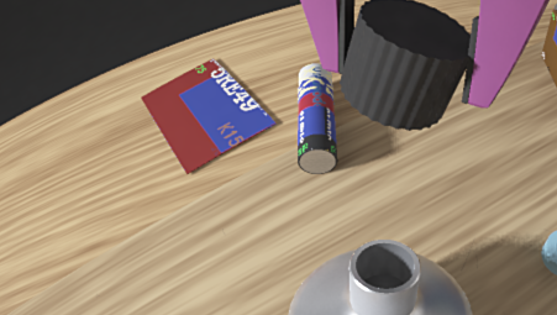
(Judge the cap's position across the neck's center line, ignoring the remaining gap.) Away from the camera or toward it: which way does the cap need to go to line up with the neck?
toward

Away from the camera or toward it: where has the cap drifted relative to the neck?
Away from it

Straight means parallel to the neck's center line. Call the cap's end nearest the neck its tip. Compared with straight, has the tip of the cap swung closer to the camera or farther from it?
farther

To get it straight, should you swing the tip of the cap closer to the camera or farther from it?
closer

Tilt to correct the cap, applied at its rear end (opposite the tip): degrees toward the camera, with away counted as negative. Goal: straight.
-7.5°

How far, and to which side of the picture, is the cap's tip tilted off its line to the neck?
15.3° to the left

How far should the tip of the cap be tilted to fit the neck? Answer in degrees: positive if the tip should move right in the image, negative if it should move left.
+15.3°
